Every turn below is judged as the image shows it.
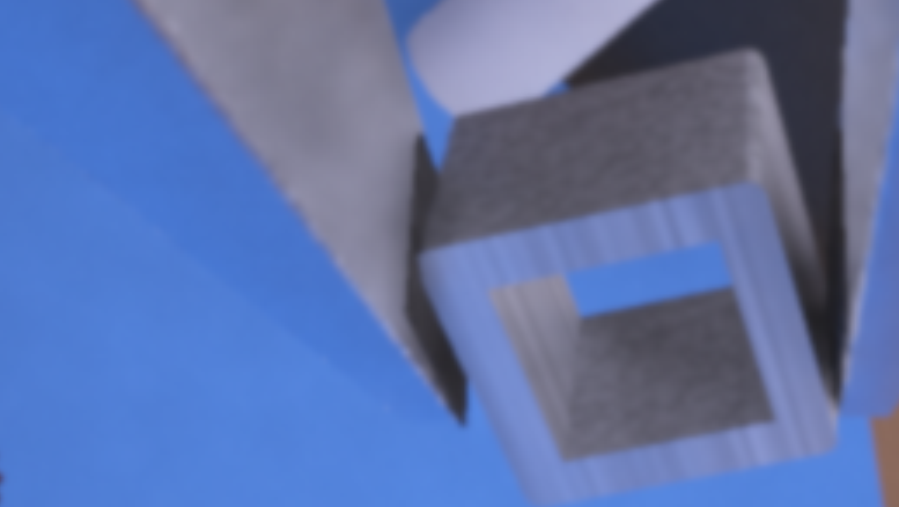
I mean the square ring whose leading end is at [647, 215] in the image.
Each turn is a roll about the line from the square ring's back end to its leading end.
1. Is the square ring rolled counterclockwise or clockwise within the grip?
counterclockwise
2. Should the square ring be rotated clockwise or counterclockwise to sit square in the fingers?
clockwise
